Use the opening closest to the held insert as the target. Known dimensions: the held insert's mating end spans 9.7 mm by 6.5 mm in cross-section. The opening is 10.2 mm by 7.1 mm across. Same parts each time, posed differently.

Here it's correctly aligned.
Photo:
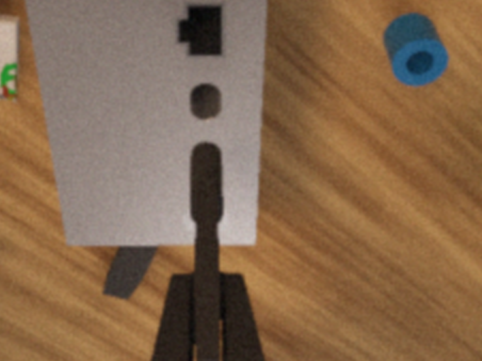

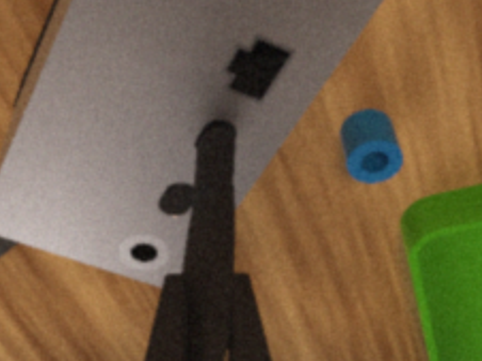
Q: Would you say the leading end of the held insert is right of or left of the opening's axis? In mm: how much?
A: Right, 0.1 mm
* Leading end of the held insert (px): x=216, y=142
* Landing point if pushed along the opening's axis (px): x=216, y=139
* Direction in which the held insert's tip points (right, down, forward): [0.07, -0.73, 0.68]

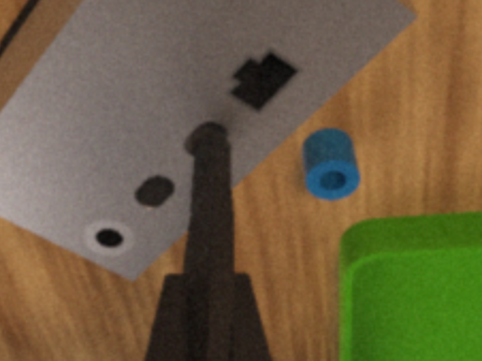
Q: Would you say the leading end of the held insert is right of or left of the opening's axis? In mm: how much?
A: Right, 1.4 mm
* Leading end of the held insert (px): x=212, y=152
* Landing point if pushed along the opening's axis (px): x=212, y=146
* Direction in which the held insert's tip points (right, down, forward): [0.05, -0.67, 0.74]

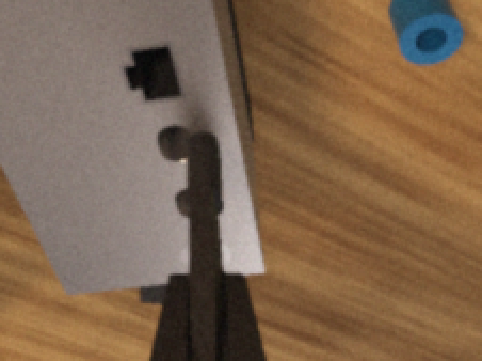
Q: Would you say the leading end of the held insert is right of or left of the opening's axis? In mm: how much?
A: Right, 5.8 mm
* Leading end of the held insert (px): x=204, y=147
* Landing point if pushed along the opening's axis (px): x=204, y=146
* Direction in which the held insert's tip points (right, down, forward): [-0.01, -0.69, 0.72]

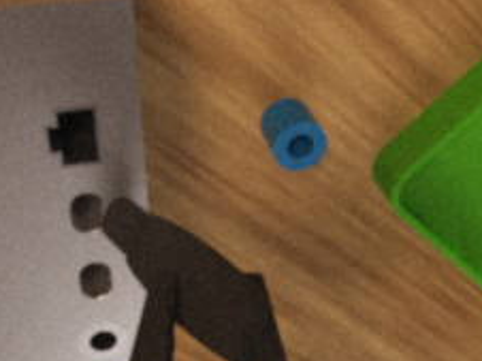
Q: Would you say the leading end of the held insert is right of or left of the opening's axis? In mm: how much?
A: Right, 6.1 mm
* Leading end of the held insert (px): x=117, y=217
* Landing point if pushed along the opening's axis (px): x=116, y=212
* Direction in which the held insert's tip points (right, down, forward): [-0.47, -0.26, 0.84]
